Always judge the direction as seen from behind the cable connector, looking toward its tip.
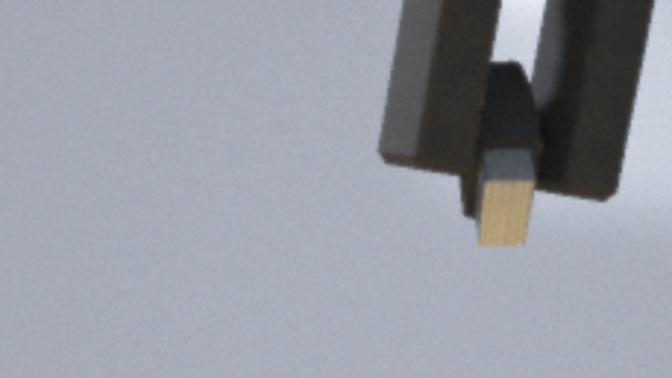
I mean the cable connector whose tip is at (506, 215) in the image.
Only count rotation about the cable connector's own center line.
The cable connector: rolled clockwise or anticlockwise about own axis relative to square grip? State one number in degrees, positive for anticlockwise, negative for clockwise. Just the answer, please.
-18
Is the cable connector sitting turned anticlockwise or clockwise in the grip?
clockwise
